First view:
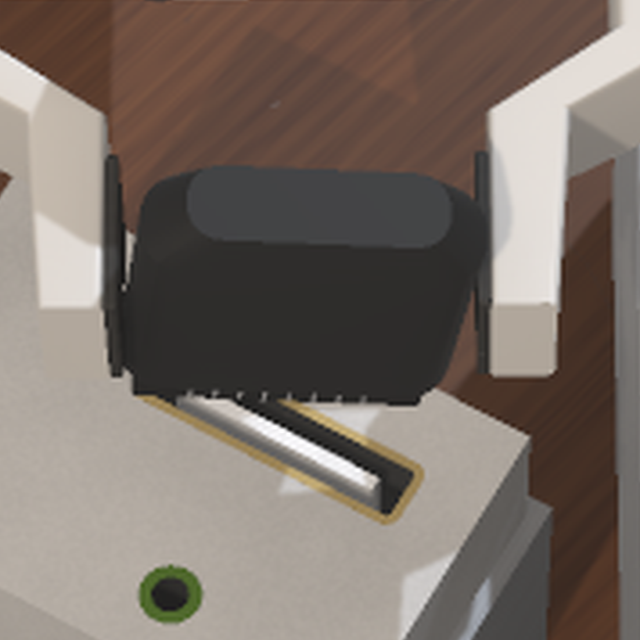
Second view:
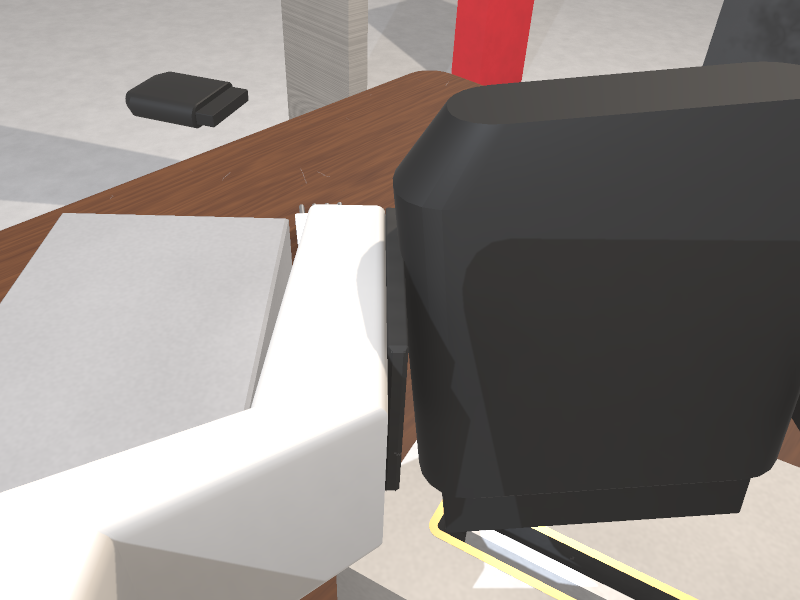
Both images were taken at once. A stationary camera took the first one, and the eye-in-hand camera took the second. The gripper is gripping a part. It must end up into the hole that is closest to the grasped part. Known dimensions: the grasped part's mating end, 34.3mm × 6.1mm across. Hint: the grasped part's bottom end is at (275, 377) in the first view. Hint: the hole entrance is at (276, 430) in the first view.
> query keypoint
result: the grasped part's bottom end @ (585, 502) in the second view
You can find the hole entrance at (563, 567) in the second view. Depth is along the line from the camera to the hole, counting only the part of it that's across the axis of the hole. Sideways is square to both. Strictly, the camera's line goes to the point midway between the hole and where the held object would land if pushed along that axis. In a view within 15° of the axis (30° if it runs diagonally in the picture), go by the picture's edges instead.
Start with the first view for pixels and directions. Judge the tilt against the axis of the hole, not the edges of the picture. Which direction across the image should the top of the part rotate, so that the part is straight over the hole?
Left
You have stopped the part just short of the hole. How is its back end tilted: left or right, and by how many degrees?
Right, 7°
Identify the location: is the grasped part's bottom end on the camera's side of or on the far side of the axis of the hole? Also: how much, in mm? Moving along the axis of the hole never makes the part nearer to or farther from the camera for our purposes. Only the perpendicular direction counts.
0.3 mm to the camera's side
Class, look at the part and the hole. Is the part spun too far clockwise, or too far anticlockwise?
anticlockwise
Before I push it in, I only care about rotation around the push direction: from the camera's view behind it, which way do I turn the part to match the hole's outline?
Clockwise
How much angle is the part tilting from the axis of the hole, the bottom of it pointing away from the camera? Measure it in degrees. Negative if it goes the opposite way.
5
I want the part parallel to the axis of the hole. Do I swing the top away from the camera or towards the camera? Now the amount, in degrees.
5° away
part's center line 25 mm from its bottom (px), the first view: (296, 295)
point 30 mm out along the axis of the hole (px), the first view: (271, 316)
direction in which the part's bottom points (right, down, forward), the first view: [-0.08, 0.39, 0.92]
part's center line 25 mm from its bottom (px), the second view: (605, 341)
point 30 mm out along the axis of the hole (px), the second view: (618, 421)
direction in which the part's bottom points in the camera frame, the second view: [0.08, 0.82, 0.57]
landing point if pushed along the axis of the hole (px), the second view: (562, 565)
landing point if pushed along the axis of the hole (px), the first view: (277, 432)
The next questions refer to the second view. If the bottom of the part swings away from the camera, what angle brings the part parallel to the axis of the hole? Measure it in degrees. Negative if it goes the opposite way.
1
